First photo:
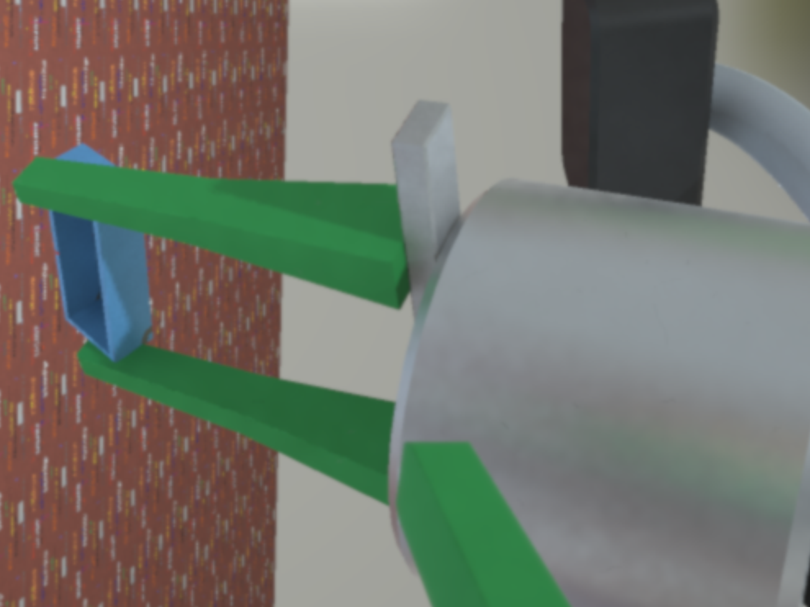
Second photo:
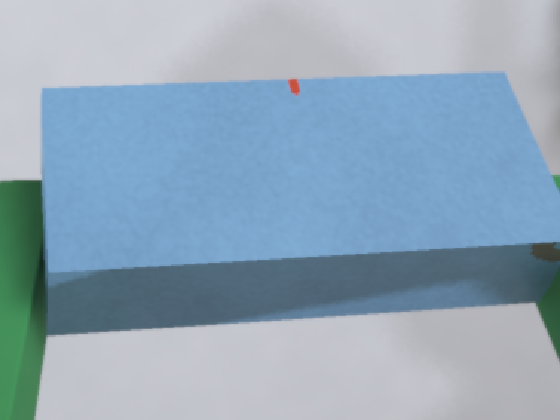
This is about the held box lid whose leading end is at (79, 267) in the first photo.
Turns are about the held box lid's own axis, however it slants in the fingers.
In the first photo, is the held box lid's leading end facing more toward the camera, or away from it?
Toward
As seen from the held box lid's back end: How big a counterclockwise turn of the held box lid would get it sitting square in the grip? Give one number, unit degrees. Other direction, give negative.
-7
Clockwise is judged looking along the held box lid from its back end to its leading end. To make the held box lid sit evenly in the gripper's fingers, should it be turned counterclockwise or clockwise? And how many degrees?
Clockwise, 7°
